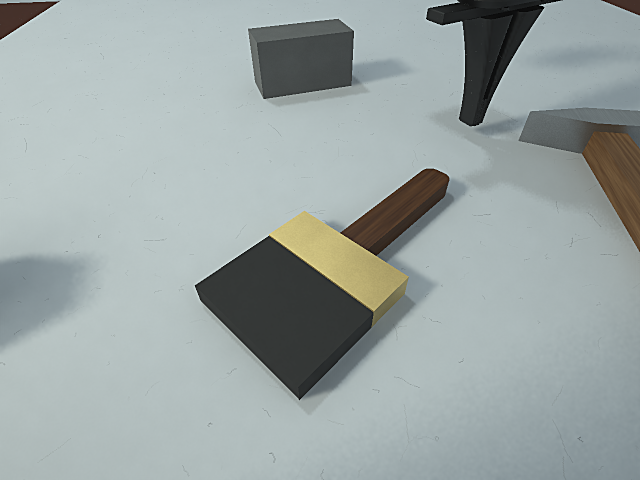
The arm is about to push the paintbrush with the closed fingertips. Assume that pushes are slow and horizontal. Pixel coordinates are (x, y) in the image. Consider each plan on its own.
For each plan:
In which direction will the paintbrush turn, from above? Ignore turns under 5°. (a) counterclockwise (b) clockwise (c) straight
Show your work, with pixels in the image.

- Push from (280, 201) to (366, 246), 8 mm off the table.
Center of mass: (336, 261)
Looking along the push, its line passes 17 mm left of the center of mass.
Pushing on the left turns it clockwise.
Answer: b

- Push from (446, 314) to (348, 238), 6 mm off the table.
Center of mass: (336, 261)
Looking along the push, its line passes 17 mm right of the center of mass.
Pushing on the right turns it counterclockwise.
Answer: a

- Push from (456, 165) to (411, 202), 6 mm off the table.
Center of mass: (336, 261)
The line of the push goes through the center of mass.
That leaves almost no lever to turn it.
Answer: c

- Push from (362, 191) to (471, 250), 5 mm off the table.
Center of mass: (336, 261)
Looking along the push, its line passes 55 mm left of the center of mass.
Pushing on the left turns it clockwise.
Answer: b

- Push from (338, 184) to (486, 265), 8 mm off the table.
Center of mass: (336, 261)
Looking along the push, its line passes 48 mm left of the center of mass.
Pushing on the left turns it clockwise.
Answer: b

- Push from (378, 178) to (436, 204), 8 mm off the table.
Center of mass: (336, 261)
Looking along the push, its line passes 71 mm left of the center of mass.
Pushing on the left turns it clockwise.
Answer: b

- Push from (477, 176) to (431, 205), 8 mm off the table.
Center of mass: (336, 261)
Looking along the push, its line passes 3 mm left of the center of mass.
That leaves almost no lever to turn it.
Answer: c

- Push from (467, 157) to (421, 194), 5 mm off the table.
Center of mass: (336, 261)
The line of the push goes through the center of mass.
That leaves almost no lever to turn it.
Answer: c
